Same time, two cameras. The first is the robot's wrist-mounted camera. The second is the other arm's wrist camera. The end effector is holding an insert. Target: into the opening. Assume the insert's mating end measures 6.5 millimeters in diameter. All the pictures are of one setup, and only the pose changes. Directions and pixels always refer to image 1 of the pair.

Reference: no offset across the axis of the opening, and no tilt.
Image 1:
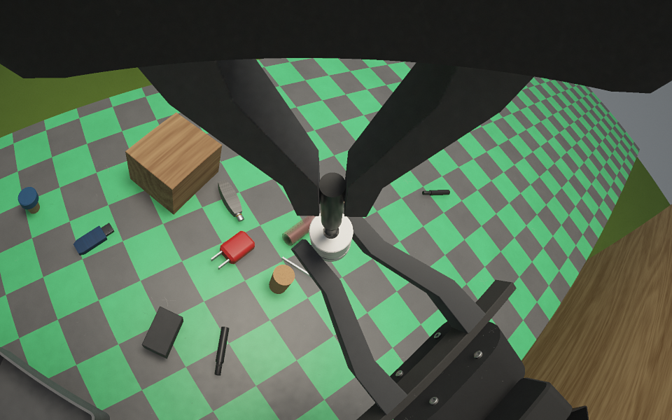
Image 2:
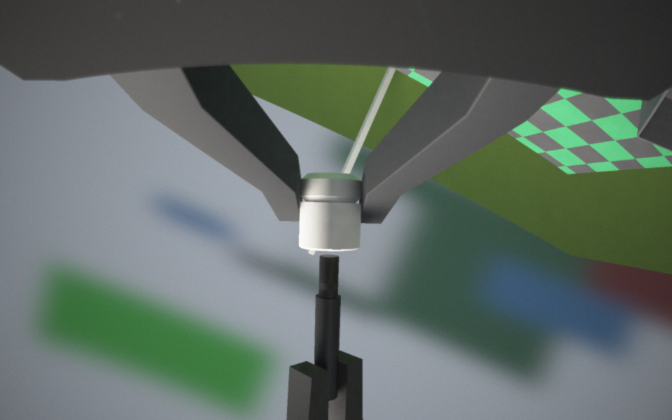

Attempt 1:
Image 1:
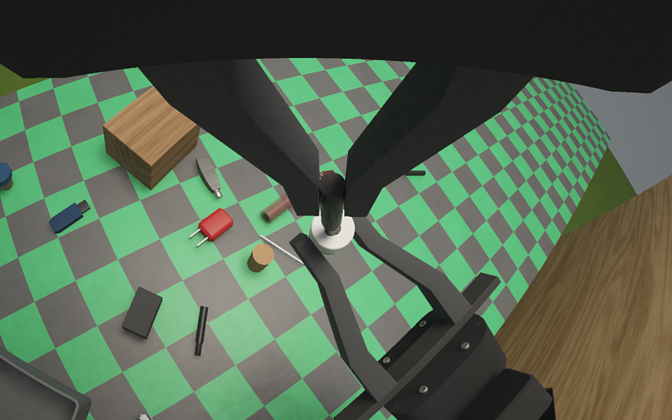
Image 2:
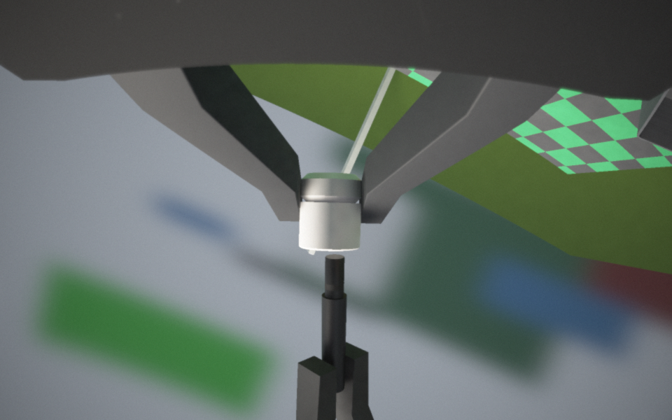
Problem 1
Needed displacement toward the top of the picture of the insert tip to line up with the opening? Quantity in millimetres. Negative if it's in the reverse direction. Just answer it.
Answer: 1.4
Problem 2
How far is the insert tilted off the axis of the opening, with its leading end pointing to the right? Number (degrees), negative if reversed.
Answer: 5.7
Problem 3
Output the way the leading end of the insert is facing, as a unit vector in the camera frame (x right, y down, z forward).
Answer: [-0.02, 0.33, 0.94]
